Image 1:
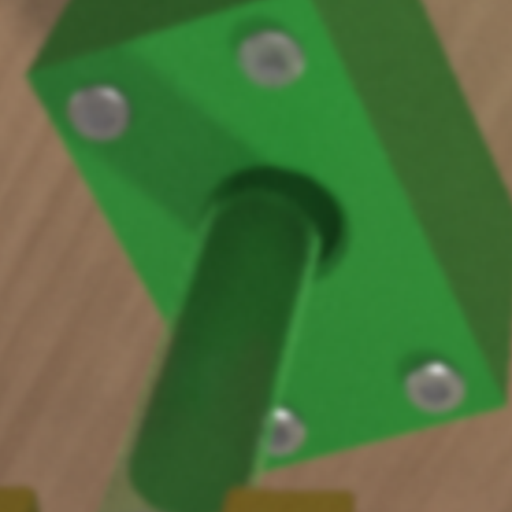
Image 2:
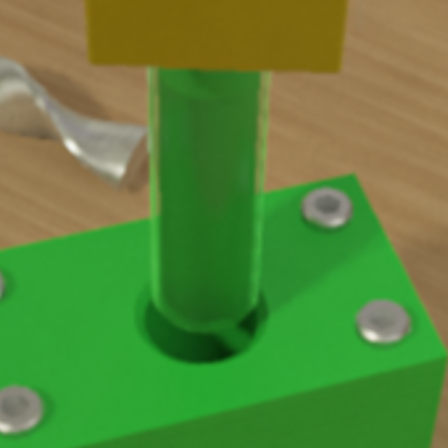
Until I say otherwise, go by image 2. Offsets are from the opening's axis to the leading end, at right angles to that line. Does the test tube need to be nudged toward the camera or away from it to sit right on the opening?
Toward it

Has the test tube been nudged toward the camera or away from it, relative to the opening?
Away from it
